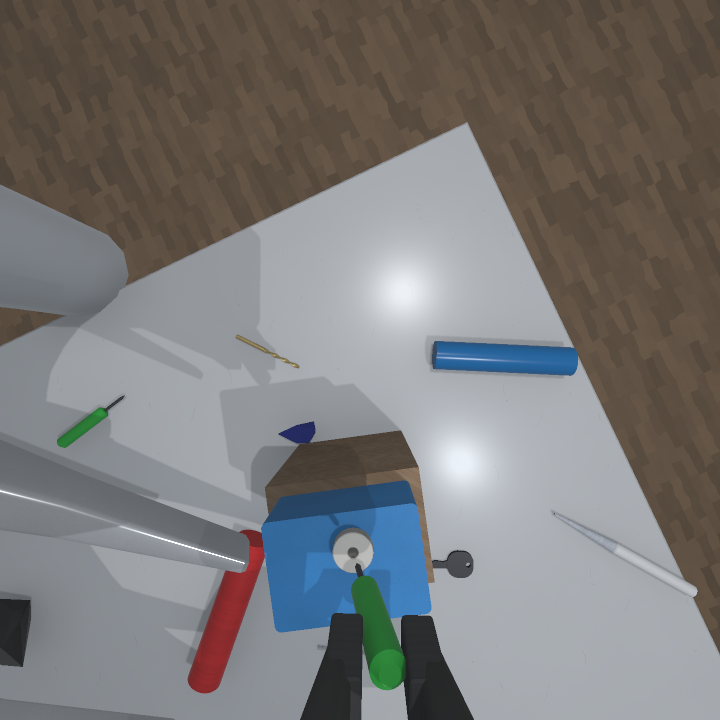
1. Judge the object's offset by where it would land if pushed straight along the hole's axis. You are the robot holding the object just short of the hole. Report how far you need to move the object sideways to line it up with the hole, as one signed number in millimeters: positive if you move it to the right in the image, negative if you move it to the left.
-1.9 mm
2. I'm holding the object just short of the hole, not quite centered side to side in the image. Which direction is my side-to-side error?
Rightward.
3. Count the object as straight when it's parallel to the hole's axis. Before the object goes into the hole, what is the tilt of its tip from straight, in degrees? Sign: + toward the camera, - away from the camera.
-4.9°
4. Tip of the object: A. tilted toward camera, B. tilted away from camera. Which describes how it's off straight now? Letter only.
B
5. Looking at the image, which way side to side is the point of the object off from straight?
Left
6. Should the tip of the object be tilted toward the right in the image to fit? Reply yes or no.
yes
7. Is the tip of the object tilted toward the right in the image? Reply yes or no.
no
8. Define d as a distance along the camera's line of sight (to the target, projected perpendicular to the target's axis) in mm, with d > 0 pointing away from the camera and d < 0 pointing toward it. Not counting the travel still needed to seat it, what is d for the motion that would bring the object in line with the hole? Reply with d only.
3.2
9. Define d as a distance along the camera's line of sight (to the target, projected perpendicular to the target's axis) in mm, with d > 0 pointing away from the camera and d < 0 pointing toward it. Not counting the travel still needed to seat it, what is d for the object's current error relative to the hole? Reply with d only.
-3.2
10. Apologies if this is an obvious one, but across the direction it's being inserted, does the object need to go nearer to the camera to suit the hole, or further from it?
further
